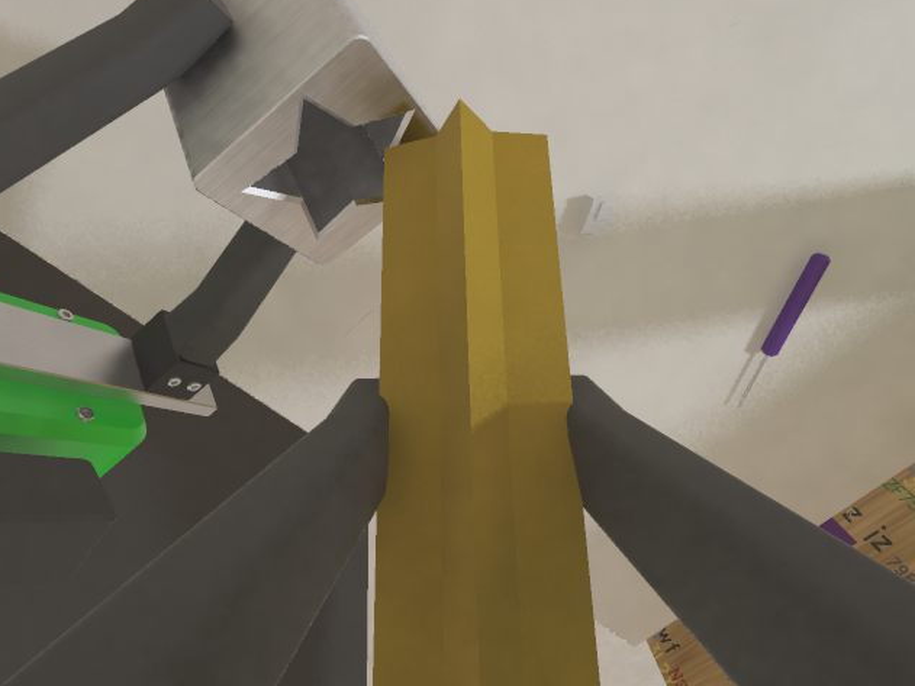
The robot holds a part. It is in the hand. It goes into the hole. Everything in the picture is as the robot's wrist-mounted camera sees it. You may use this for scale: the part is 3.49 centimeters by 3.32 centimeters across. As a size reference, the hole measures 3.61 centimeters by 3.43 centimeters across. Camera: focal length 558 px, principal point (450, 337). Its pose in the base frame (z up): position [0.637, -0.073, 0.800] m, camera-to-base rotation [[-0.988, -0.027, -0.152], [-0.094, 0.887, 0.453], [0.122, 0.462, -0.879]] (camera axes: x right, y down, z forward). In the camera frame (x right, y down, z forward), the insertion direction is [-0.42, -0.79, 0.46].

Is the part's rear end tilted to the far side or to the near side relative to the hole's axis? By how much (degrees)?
far side, 3°

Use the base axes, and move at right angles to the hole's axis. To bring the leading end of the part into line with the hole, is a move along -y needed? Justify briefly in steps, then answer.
Move right ≈ -25.5 mm, along [-0.82, -0.57, -0.05]
Move to the far side ≈ -10.1 mm, along [-0.44, 0.69, -0.58]
y: -25.5 × -0.57 + -10.1 × 0.69 = 7.6 mm
Answer: no

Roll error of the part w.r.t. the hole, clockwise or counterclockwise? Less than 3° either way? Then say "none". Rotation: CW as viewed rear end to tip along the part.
none

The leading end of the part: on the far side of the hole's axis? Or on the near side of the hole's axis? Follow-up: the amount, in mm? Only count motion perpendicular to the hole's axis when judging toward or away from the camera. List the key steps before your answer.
Tip at (466, 158), hole at (339, 171)
Gap along the axis ≈ 6.6 mm
Pushed straight in, it lands at (454, 139)
Its miss has a component of 33.9 px to the far side
Scale that way ≈ 3.36 px/mm
Offset = 33.9 / 3.36 = 10.1 mm
Answer: far side, 10.1 mm

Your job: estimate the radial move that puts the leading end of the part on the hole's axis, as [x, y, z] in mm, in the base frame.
[25.3, 7.5, 7.2]

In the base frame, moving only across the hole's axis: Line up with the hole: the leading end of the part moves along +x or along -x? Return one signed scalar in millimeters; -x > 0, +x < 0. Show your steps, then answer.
Move right ≈ -25.5 mm, along [-0.82, -0.57, -0.05]
Move to the far side ≈ -10.1 mm, along [-0.44, 0.69, -0.58]
x: -25.5 × -0.82 + -10.1 × -0.44 = 25.4 mm
Answer: -25.4

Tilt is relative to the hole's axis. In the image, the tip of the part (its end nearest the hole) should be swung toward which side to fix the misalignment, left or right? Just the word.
left

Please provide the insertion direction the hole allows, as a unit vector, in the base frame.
[0.37, -0.45, -0.81]
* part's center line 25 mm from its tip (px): (470, 258)
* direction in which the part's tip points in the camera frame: [-0.02, -0.94, 0.33]
